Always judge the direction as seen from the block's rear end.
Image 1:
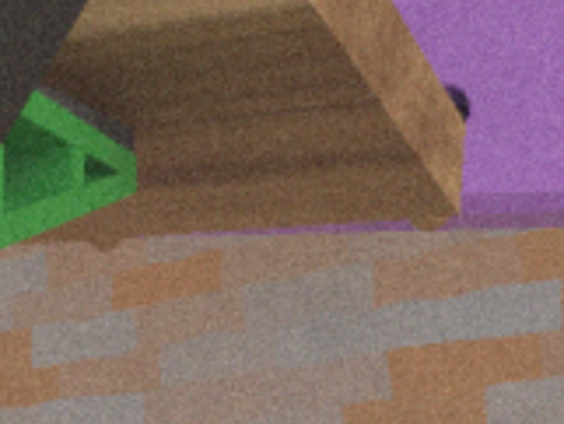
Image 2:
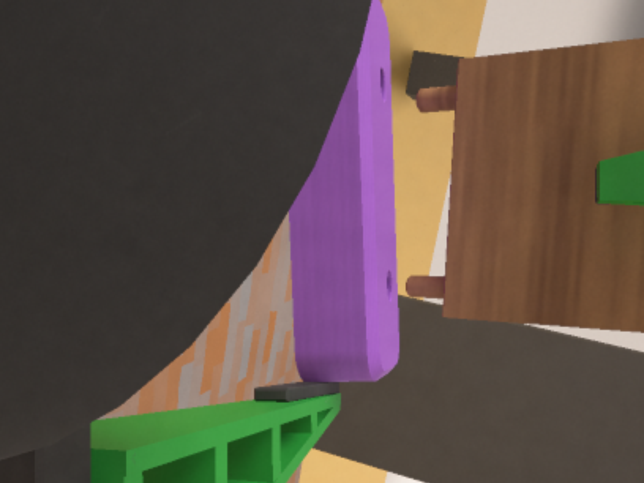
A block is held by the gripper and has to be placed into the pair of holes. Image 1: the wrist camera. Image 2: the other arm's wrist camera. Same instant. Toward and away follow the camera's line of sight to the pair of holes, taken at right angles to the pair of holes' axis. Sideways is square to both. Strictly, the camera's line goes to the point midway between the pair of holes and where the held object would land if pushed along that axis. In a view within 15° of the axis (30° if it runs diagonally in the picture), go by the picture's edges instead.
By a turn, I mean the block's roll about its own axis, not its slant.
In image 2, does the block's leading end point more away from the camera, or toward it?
away
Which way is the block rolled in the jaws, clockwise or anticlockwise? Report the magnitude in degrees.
0.7° anticlockwise
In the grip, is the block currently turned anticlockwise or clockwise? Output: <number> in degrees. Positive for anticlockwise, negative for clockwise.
+0.7
